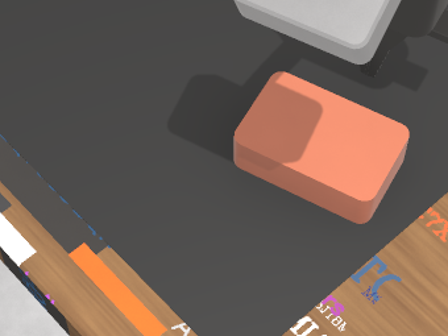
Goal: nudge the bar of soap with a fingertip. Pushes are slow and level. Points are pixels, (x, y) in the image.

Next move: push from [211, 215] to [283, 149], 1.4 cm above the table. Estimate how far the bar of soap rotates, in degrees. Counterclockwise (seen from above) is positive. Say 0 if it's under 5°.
-9
